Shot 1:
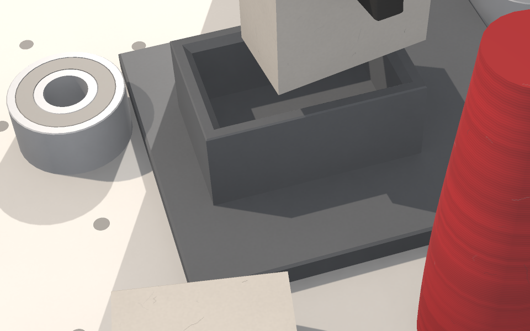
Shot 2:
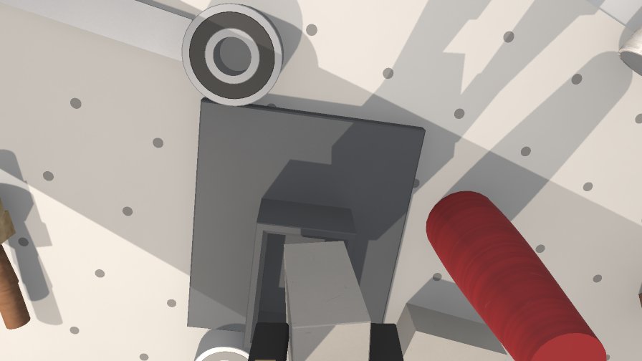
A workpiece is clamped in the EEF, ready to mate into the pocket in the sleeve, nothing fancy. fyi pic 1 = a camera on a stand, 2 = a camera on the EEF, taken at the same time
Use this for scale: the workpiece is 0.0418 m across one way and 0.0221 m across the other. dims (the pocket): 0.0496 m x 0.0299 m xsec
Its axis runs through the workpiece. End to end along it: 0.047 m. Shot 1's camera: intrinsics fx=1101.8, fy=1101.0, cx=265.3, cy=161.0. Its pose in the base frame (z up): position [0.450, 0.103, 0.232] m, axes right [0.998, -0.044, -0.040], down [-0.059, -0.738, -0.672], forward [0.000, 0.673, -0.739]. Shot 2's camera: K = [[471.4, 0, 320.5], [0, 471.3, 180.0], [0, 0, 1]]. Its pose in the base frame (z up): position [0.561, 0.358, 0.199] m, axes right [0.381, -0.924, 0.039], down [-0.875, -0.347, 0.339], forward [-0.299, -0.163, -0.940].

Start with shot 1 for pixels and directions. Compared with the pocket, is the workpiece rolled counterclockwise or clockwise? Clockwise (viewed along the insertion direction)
counterclockwise
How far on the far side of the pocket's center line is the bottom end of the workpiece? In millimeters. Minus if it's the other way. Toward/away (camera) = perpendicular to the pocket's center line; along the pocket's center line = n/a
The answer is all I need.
-2.4
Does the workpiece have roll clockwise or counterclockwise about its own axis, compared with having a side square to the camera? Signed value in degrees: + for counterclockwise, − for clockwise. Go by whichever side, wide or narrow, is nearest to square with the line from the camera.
28.6
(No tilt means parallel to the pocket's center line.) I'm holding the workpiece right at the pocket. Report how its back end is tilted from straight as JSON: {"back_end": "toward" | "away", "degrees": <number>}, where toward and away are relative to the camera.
{"back_end": "toward", "degrees": 4.9}
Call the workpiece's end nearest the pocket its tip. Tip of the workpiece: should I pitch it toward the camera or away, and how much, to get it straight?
Toward, 4.9°
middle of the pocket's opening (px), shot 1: (294, 62)
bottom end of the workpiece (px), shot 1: (333, 39)
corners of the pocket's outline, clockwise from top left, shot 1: (191, 47), (363, 8), (403, 78), (219, 122)
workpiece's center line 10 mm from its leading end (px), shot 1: (334, 11)
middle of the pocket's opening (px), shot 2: (297, 293)
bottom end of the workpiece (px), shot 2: (314, 290)
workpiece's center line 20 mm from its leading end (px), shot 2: (320, 323)
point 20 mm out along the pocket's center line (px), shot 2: (297, 323)
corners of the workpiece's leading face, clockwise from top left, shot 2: (283, 243), (343, 240), (341, 332), (286, 336)
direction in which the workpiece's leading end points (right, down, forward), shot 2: [-0.12, -0.36, 0.93]
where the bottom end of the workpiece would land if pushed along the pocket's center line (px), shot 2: (313, 276)
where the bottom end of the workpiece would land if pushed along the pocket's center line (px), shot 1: (333, 68)
